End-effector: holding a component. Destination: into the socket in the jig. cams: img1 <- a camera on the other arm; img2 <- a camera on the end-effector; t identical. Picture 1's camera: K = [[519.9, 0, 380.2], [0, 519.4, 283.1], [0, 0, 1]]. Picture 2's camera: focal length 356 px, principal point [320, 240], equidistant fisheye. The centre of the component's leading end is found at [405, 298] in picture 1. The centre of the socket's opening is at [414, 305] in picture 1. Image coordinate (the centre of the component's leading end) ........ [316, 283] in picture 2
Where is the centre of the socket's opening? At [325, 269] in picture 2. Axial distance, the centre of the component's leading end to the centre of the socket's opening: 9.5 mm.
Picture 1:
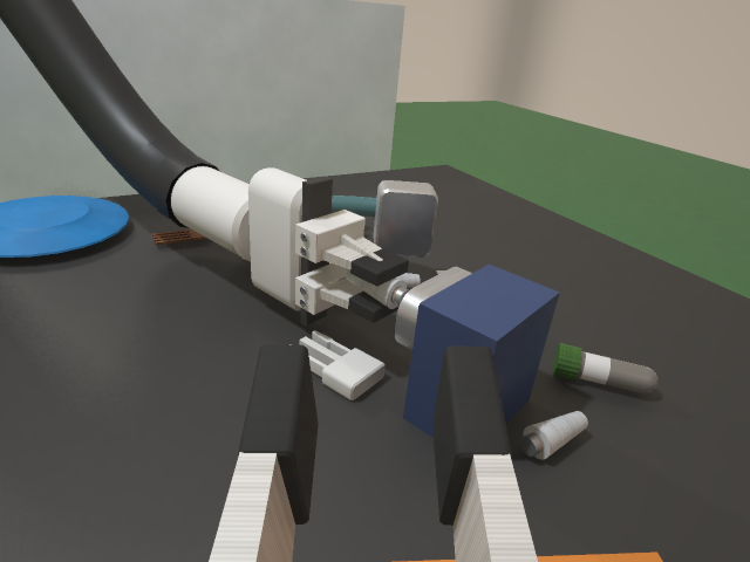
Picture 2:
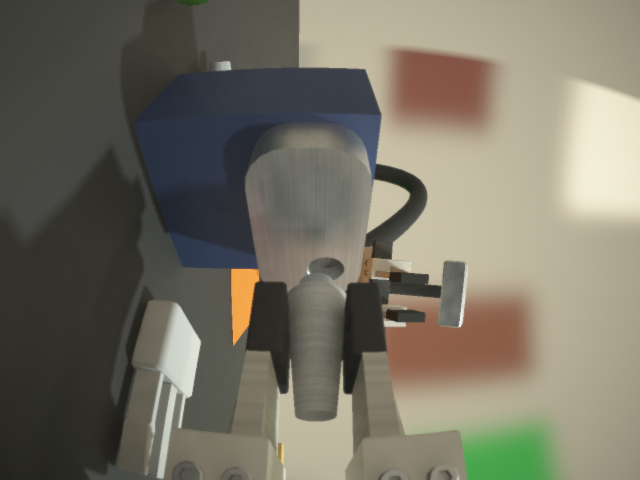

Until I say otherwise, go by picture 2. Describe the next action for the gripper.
Move the component 0.26 cm right and 0.54 cm farther from the camera. Then guide it straight in.
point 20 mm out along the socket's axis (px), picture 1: [383, 289]
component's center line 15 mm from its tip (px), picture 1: [382, 287]
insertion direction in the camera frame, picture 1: [0.75, 0.37, -0.55]
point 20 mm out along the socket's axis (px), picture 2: [326, 325]
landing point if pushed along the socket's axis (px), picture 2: [317, 257]
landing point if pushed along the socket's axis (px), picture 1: [419, 306]
